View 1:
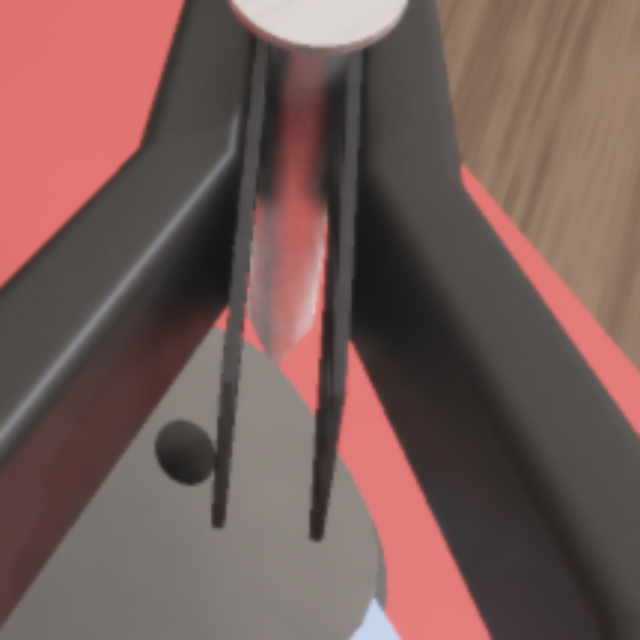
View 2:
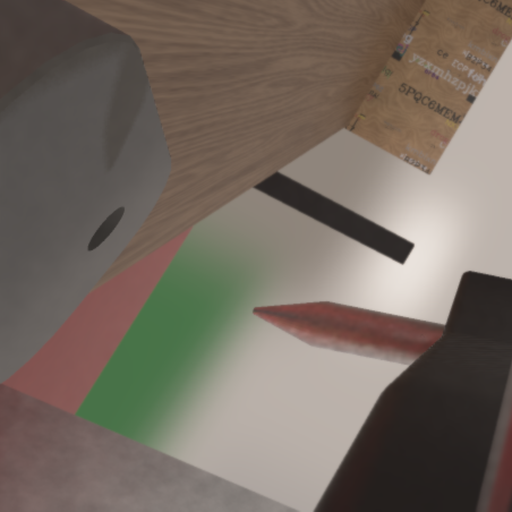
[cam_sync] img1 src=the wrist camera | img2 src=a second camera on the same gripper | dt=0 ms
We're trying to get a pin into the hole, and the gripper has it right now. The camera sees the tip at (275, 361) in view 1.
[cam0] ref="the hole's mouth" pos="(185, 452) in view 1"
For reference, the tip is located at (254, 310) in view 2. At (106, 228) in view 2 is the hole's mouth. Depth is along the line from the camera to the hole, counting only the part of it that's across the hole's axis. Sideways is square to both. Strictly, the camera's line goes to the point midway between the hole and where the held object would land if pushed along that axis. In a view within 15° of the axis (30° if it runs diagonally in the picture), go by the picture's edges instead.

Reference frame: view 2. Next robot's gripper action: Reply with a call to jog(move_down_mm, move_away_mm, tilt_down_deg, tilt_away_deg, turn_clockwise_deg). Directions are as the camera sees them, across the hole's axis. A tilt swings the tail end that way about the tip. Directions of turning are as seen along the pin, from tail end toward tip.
jog(-1.2, 0.6, 13, 15, 0)
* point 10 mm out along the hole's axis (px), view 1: (222, 406)
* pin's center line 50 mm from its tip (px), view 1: (312, 13)
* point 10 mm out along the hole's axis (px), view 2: (178, 263)
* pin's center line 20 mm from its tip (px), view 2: (398, 338)
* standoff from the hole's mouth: 21.9 mm
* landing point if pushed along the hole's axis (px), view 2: (99, 235)
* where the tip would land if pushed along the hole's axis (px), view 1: (188, 465)
